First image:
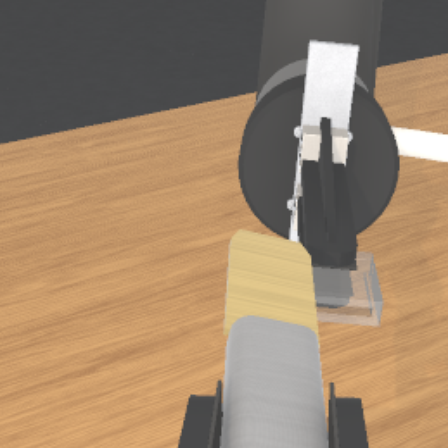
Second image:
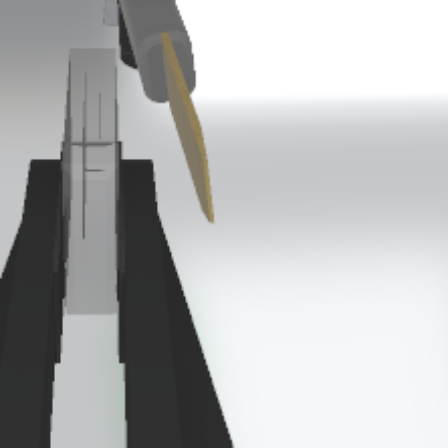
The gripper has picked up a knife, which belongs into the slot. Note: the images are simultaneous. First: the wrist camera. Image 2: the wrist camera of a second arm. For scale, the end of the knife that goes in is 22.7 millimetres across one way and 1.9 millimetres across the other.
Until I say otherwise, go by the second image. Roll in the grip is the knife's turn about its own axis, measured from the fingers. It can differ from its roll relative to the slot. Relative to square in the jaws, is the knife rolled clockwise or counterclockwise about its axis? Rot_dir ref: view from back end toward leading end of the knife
clockwise

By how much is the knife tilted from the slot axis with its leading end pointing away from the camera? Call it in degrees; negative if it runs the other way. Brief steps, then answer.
Leading end at (208, 191)
50 mm back along its center line: (170, 76)
If it were straight, that would be at (190, 82)
The difference has a component of 8.9 px toward the camera
At about 3.47 px/mm, that's 8.9 / 3.47 = 2.6 mm
Its back end leans asin(2.6 / 50) = 3° that way, so its leading end points away from the camera
Answer: 3

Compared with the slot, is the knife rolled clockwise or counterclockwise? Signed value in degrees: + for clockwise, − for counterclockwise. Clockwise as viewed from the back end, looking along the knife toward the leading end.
9

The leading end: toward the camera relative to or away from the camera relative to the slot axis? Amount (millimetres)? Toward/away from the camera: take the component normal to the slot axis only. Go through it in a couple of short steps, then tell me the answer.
The second image: leading end at (208, 191), slot at (93, 116)
The first image: leading end at (270, 237), slot at (334, 310)
Let g be the gap along the axis, d the offset away from the second image's camera, and s the offset to the right in the second image
s ≈ 22.0 mm
In the second image it looks -15.3 mm out along the axis: 0.49 g - 0.87 d + 0.11 s = -15.3
In the first image it looks -16.0 mm across the axis (right is positive): -0.95 d + 0.31 s = -16.0
Solving: g = 6.5 mm, d = 24.0 mm
Answer: away, 24.0 mm
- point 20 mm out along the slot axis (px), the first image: (337, 341)
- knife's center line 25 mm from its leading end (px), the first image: (270, 281)
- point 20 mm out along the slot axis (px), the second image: (94, 70)
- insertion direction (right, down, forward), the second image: [-0.01, 0.52, -0.86]
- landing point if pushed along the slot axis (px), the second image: (211, 208)
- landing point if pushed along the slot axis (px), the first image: (270, 229)

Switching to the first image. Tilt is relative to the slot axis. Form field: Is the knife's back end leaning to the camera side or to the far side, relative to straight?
The back end leans 6° to the far side.

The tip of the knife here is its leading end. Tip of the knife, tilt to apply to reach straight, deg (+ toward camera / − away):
-6°
